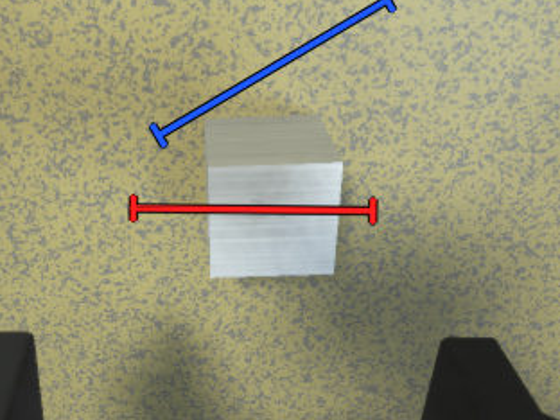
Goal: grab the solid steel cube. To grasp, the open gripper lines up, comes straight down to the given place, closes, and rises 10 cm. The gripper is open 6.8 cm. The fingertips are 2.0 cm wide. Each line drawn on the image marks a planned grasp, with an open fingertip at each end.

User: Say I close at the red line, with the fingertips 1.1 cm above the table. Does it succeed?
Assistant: Yes.
